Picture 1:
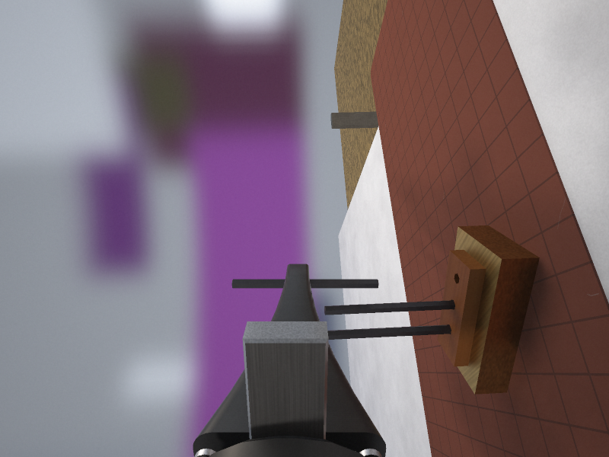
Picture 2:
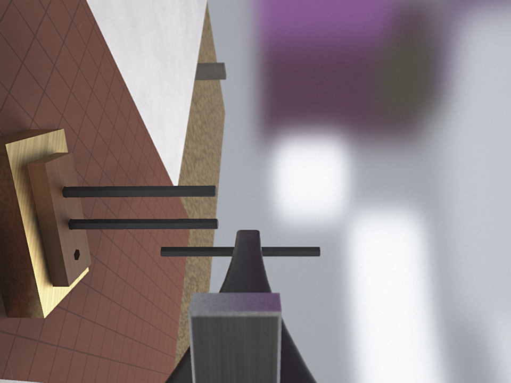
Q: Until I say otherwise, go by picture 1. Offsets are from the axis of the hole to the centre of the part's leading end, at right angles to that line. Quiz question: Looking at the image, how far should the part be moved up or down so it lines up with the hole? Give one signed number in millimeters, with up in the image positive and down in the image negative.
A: +0.9 mm
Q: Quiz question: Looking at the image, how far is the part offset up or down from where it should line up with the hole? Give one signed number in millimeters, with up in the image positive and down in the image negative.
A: -0.9 mm
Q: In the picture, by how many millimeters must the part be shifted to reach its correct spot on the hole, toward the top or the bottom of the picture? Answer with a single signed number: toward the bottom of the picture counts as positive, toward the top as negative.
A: -0.9 mm
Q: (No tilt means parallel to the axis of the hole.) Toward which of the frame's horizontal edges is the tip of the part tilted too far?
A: Toward the bottom edge
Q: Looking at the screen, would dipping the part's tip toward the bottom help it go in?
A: No
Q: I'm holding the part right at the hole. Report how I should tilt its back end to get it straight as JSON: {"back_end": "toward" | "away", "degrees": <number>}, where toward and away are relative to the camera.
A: {"back_end": "toward", "degrees": 2}
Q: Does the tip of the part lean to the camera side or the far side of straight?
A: It leans to the camera side, by 2°.
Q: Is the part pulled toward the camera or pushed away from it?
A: pushed
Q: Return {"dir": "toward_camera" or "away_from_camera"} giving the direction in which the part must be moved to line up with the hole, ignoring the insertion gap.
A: {"dir": "toward_camera"}
